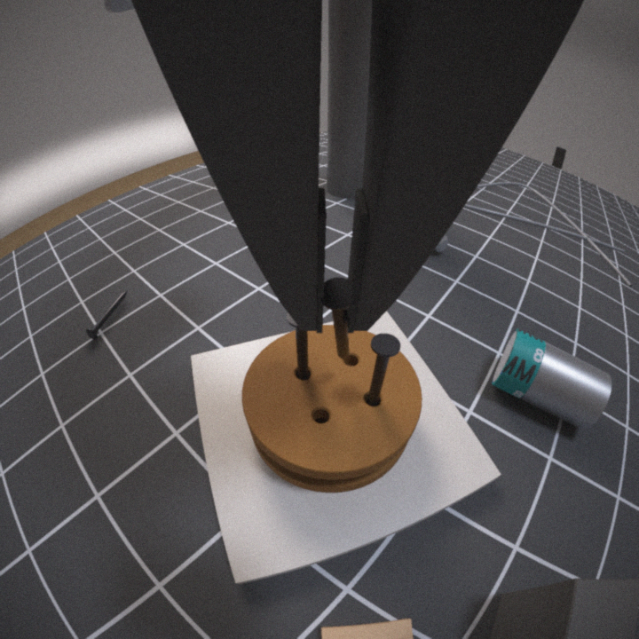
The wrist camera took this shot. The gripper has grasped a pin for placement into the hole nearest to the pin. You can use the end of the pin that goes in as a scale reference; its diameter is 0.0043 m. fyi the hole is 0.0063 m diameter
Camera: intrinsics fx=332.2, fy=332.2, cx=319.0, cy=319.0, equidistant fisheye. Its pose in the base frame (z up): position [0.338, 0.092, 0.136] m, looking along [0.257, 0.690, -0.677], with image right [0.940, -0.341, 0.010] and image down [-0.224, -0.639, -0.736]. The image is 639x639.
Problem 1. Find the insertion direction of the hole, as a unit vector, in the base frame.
[0.00, 0.00, -1.00]
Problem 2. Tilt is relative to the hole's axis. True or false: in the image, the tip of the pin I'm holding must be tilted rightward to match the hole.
False
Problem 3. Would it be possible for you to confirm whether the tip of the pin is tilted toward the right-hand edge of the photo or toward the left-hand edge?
It is tilted toward the right-hand edge.
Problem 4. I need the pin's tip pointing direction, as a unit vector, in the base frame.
[0.21, 0.27, -0.94]
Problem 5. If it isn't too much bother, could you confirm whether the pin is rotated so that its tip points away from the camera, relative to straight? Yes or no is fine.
Yes
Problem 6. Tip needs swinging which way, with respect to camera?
Toward the camera.
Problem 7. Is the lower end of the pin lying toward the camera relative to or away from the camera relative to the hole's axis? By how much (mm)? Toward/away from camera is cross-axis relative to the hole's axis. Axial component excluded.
9 mm toward
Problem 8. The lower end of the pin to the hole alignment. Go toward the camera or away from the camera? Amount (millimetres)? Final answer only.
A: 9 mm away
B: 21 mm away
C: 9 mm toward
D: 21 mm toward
A
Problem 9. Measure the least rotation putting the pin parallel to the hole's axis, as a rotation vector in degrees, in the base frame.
[-16, 12, 0]
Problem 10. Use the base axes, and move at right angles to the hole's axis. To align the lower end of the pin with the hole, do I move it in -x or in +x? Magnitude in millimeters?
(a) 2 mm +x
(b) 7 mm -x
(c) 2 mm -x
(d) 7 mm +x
d
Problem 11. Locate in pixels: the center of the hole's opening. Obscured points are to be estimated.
(351, 359)
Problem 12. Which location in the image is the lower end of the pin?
(343, 359)
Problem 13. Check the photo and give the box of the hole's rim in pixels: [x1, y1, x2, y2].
[343, 353, 358, 365]
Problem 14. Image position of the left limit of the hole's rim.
(343, 358)
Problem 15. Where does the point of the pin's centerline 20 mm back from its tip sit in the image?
(341, 337)
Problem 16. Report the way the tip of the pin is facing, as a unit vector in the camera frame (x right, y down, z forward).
[0.10, 0.47, 0.88]
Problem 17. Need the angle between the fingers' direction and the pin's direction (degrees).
14
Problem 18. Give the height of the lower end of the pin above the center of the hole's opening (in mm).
10
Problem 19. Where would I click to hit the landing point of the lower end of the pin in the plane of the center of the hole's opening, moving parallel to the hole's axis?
(342, 375)
